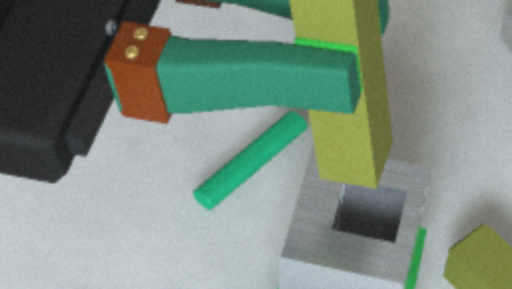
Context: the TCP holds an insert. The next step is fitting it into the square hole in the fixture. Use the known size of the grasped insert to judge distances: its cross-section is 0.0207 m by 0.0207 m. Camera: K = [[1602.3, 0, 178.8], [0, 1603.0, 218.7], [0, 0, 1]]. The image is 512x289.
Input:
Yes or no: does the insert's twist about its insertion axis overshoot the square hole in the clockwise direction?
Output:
Yes
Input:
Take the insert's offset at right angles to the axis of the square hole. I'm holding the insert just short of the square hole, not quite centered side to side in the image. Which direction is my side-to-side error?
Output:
Leftward.
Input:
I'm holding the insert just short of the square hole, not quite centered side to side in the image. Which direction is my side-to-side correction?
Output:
Rightward.
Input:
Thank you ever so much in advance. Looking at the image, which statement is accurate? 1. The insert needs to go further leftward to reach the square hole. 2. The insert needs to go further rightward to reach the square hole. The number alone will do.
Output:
2
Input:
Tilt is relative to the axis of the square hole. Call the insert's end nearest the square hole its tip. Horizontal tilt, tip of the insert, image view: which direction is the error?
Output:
Right
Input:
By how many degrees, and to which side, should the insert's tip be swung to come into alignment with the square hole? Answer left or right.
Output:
9 degrees, left
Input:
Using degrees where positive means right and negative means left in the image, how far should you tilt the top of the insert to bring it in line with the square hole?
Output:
9°
